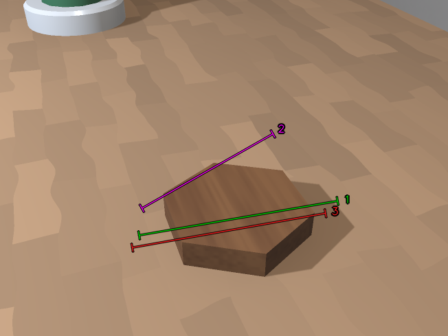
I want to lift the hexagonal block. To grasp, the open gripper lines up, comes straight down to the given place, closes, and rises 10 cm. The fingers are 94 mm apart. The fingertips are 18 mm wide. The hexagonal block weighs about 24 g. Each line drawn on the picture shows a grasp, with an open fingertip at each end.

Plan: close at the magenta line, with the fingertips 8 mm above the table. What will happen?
A finger catches its edge, and pushes it aside.
